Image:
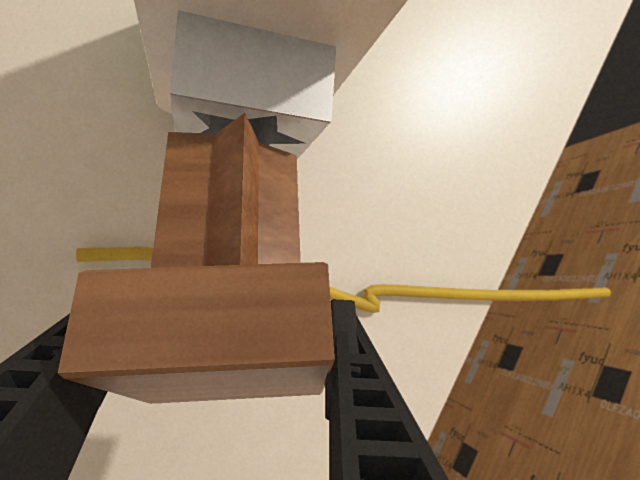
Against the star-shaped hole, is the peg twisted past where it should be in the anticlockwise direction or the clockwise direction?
anticlockwise
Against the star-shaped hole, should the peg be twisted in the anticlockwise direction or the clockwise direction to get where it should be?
clockwise
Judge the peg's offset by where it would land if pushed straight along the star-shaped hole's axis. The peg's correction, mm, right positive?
4.0 mm
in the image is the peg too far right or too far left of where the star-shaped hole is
too far left
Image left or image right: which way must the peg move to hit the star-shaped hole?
Image right
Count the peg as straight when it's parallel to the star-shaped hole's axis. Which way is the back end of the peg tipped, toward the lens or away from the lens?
Toward the lens
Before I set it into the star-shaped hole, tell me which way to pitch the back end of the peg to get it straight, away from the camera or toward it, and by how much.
Away from the camera by 21.5°
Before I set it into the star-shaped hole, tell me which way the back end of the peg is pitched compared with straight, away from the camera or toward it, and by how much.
Toward the camera by 21.5°
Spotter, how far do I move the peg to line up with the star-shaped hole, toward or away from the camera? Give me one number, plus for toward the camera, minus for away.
-3.0 mm
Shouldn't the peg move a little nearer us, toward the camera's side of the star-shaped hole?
No
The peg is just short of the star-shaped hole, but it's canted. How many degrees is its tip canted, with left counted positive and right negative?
+2.2°
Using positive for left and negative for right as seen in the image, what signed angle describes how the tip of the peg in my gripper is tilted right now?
2.2°
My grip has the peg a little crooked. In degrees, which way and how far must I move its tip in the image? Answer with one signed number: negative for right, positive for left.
-2.2°
